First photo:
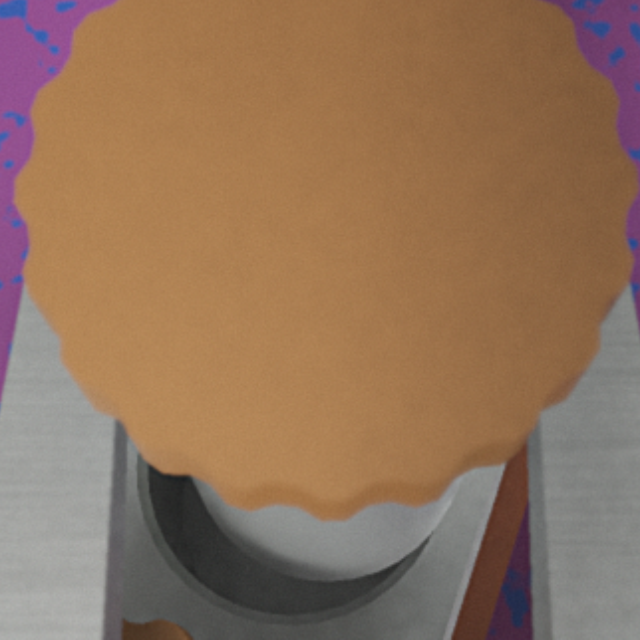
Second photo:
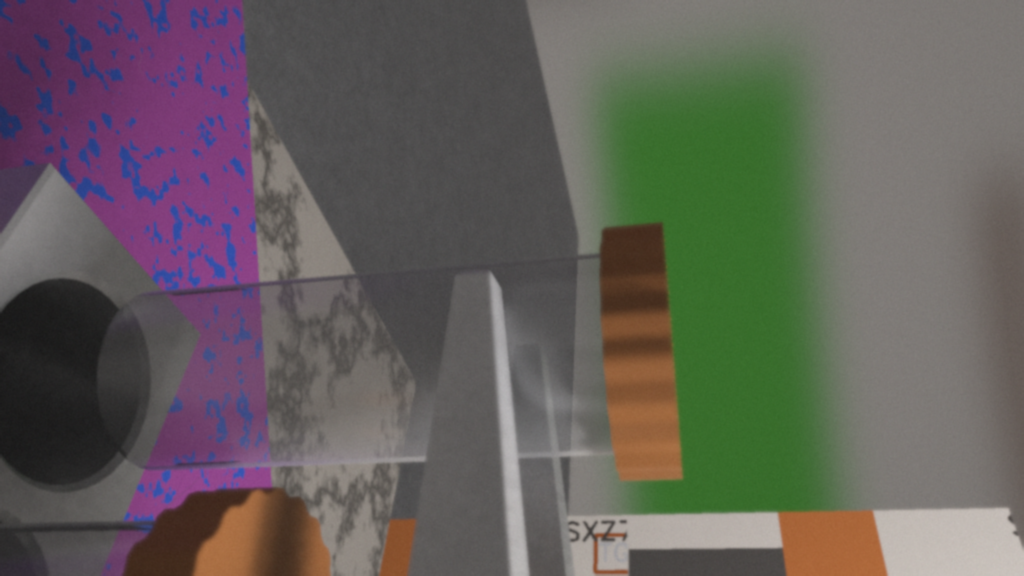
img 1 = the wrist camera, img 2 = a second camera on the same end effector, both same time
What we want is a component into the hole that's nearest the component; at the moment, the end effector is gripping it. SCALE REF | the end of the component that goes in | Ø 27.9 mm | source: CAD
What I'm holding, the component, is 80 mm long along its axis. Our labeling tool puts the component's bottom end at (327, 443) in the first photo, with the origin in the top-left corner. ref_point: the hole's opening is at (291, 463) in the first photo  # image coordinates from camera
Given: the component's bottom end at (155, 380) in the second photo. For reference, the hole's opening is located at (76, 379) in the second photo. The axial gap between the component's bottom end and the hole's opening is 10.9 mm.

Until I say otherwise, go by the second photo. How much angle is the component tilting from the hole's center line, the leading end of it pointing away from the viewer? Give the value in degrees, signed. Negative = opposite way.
-1
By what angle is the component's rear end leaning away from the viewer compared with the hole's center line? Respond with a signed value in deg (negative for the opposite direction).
1
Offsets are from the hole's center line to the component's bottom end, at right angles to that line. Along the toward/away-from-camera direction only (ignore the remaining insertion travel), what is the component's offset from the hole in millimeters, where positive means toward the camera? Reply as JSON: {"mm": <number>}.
{"mm": -4}
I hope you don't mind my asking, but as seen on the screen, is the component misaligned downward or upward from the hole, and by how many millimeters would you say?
Downward, 1 mm
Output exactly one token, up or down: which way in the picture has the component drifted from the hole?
down
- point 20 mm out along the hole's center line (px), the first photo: (283, 429)
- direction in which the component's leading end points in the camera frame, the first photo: [-0.01, 0.35, 0.94]
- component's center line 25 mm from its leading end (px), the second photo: (303, 371)
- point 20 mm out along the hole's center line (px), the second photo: (190, 372)
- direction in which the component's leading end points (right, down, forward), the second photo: [-0.98, 0.08, 0.19]
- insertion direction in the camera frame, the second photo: [-0.97, 0.08, 0.21]
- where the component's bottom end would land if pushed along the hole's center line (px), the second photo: (96, 383)
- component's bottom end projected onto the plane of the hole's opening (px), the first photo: (329, 460)
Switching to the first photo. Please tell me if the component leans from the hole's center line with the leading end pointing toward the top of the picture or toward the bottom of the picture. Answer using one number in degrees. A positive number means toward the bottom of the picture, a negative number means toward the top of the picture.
0
